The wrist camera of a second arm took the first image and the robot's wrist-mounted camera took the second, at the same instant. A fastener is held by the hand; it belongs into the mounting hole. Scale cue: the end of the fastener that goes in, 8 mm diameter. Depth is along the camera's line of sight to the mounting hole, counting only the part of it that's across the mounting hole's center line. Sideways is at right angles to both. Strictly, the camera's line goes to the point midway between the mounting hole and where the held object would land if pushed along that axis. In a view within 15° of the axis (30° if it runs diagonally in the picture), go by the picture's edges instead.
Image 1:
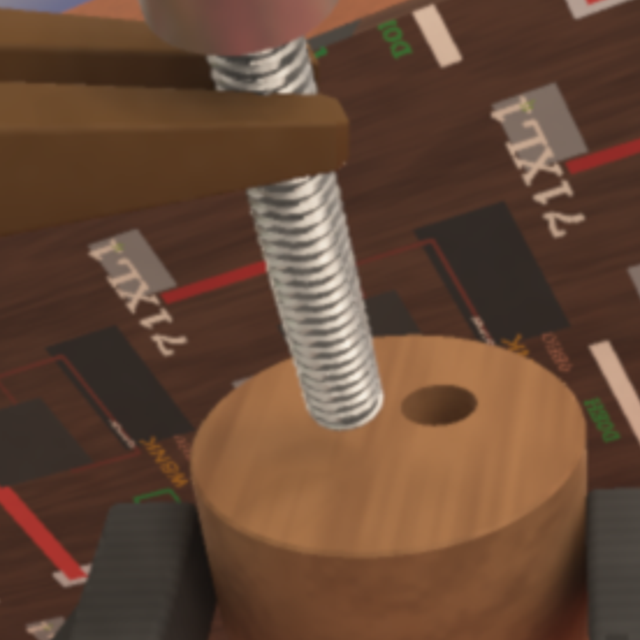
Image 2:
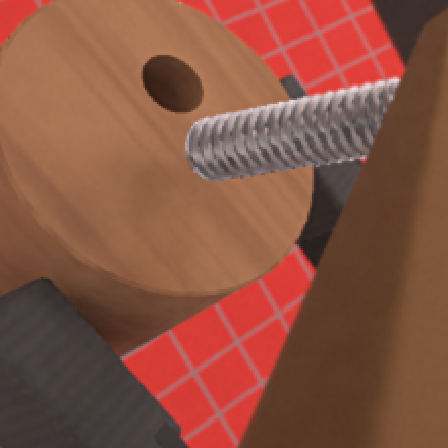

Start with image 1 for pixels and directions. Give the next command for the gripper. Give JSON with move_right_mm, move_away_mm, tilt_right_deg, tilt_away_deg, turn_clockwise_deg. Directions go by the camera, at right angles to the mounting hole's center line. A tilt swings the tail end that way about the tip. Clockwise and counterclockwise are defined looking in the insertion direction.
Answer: {"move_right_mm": 9.8, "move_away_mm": 7.7, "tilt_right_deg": 3, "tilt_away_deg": 19, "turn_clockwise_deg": 0}
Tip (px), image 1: [345, 403]
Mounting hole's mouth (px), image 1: [438, 404]
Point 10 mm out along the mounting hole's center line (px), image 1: [431, 325]
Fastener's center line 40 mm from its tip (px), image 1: [268, 95]
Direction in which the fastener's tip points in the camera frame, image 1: [0.04, 0.59, 0.81]
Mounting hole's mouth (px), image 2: [173, 83]
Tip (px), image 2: [208, 150]
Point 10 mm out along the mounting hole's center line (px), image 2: [216, 47]
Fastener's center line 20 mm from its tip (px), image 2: [343, 125]
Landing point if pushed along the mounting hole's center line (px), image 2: [180, 171]
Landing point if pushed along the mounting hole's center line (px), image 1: [352, 453]
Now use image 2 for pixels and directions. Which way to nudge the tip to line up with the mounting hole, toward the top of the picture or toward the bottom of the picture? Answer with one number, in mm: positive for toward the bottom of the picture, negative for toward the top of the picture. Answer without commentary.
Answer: -8.9
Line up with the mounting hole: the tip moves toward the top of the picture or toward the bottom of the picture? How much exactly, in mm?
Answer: Up, 8.9 mm
